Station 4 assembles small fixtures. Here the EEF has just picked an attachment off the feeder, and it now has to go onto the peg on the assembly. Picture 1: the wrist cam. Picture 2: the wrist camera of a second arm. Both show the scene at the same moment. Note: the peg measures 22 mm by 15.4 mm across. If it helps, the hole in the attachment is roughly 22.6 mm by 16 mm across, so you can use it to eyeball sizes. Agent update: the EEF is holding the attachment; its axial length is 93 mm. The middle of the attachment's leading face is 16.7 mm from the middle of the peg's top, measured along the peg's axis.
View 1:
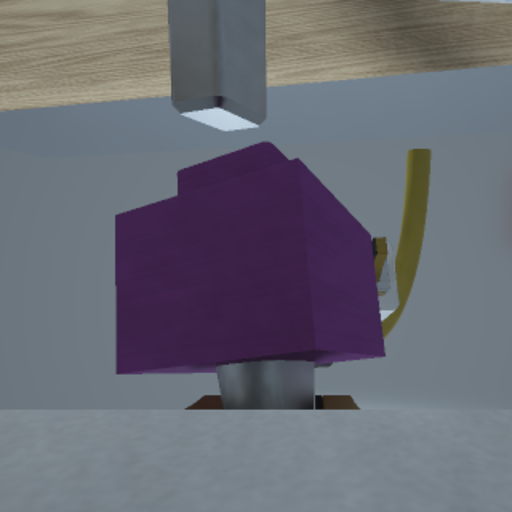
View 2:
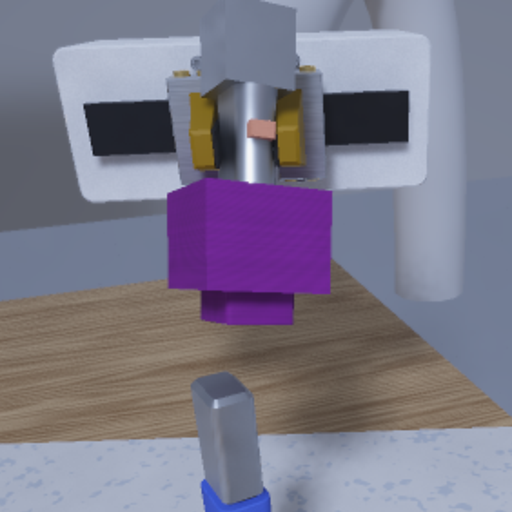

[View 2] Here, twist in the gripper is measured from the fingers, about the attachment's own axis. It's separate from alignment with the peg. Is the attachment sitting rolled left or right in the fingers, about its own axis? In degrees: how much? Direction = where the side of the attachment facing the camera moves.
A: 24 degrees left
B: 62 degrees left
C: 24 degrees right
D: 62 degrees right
C
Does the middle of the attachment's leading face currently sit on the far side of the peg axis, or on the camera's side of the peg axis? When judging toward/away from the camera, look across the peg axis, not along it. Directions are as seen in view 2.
Far side
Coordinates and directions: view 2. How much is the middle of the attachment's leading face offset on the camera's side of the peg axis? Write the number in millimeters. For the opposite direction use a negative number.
-9.9
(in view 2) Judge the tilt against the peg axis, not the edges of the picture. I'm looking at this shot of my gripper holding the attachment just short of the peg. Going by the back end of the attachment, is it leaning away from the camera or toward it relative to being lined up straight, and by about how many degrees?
Away from the camera, 19°
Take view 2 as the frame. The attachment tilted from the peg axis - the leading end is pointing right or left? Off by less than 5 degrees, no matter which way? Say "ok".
Left
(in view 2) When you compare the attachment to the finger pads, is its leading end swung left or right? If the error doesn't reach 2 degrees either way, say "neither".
Left
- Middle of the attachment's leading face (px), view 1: (256, 184)
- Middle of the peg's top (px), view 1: (222, 120)
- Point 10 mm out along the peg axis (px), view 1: (223, 162)
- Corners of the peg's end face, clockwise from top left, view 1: (179, 113), (218, 107), (260, 126), (224, 131)
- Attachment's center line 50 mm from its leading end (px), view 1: (272, 408)
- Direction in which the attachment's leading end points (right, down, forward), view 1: [-0.09, -0.98, 0.19]
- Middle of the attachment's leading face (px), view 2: (245, 322)
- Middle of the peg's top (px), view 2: (220, 384)
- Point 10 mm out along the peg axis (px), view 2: (216, 356)
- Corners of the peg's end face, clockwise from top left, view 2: (194, 378), (226, 370), (247, 391), (214, 400)
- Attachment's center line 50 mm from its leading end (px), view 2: (246, 162)
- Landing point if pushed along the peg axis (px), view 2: (250, 368)
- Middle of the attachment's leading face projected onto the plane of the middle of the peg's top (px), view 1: (255, 107)
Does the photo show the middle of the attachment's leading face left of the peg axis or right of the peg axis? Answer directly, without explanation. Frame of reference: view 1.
Right
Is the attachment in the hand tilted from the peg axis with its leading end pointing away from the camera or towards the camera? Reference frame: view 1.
Away
